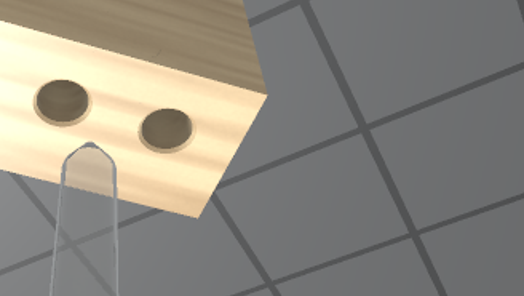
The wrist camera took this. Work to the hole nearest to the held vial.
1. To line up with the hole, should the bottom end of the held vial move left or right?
Left

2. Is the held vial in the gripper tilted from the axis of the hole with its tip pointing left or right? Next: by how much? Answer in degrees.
Right, 1°

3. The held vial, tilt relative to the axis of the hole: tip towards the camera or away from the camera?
Away

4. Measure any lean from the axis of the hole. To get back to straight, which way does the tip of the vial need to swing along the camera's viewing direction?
Toward the camera
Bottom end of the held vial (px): (90, 147)
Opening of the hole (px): (62, 103)
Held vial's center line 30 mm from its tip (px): (85, 252)
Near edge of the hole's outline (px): (62, 81)
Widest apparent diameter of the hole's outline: 52 px
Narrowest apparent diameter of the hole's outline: 42 px
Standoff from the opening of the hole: 13 mm
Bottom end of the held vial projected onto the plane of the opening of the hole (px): (90, 100)
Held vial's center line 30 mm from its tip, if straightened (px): (89, 280)
